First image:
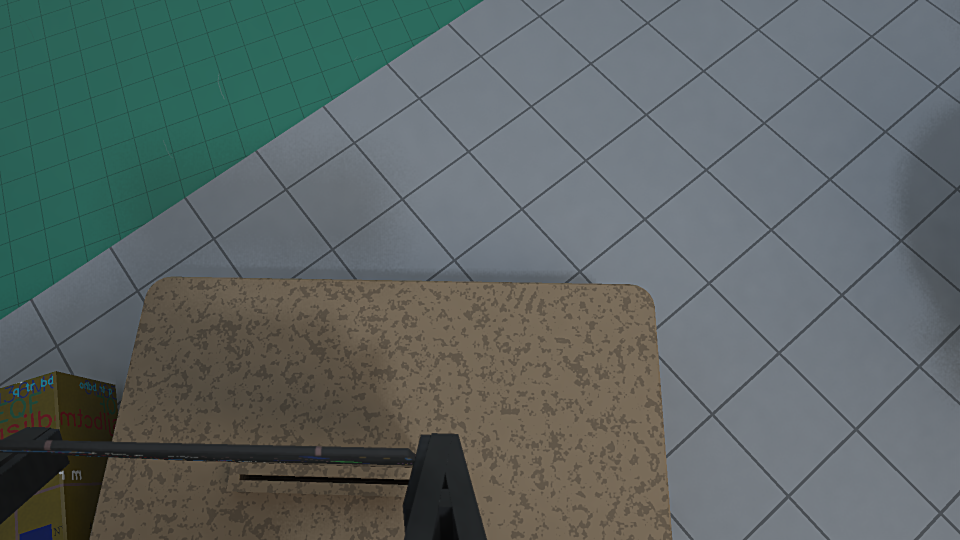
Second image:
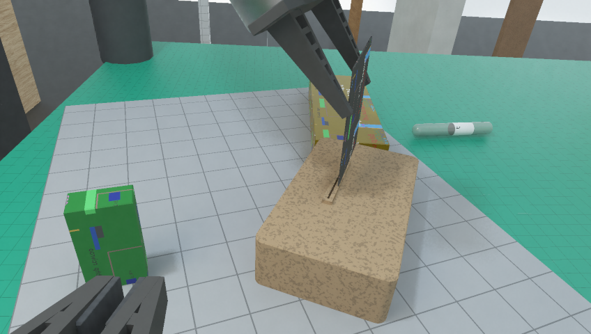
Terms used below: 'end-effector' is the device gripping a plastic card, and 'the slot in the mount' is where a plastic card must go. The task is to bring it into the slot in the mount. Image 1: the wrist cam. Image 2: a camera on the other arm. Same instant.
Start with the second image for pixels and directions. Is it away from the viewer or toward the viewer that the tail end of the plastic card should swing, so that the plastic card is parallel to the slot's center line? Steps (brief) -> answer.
Tip at (347, 164)
50 mm back along its center line: (355, 103)
If it were straight, that would be at (357, 100)
The difference has a component of 3.0 px toward the viewer
At about 0.57 px/mm, that's 3.0 / 0.57 = 5.3 mm
Its tail end leans asin(5.3 / 50) = 6° that way, so its tip points away from the viewer
So: away
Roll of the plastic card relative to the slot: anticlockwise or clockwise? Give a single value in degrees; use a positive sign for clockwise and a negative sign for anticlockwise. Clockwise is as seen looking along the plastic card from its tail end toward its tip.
-1
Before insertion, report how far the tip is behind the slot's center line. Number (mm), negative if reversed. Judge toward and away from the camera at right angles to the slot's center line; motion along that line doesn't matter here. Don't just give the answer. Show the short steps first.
The second image: tip at (347, 164), slot at (337, 178)
The first image: tip at (310, 461), slot at (345, 480)
Let g be the gap along the axis, d the offset away from the second image's camera, and s the offset to the right in the second image
s ≈ 5.2 mm
In the second image it looks 11.2 mm out along the axis: 0.84 g + 0.55 d - 0.01 s = 11.2
In the first image it looks 8.3 mm out along the axis: 0.25 g + 0.97 d + 0.09 s = 8.3
Solving: g = 9.8 mm, d = 5.6 mm
So: +5.6
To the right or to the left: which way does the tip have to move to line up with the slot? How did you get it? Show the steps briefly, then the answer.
Tip at (347, 164), slot at (337, 178)
Gap along the axis ≈ 9.7 mm
Pushed straight in, it lands at (345, 175)
Its miss has a component of 7.0 px to the right
Scale that way ≈ 1.36 px/mm
Offset = 7.0 / 1.36 = 5.1 mm
So: left
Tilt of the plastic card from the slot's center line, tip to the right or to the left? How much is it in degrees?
1° right
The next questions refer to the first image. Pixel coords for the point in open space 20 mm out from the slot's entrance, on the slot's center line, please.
(322, 481)
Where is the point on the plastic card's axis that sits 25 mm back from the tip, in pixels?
(285, 459)
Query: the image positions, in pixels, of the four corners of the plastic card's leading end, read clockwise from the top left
(200, 457), (417, 461), (417, 465), (200, 461)
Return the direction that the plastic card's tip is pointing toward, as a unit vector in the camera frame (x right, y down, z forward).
[-0.07, 0.33, 0.94]
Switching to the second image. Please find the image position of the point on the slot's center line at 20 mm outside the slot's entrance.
(341, 154)
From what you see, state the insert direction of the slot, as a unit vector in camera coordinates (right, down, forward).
[-0.07, 0.84, 0.53]
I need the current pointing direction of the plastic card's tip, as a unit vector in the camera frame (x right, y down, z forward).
[-0.03, 0.79, 0.62]
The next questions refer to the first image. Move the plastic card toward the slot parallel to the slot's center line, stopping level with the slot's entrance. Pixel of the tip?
(322, 462)
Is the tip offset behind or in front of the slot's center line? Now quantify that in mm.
6.3 mm behind
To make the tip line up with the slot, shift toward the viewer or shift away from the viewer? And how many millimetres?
6.3 mm toward
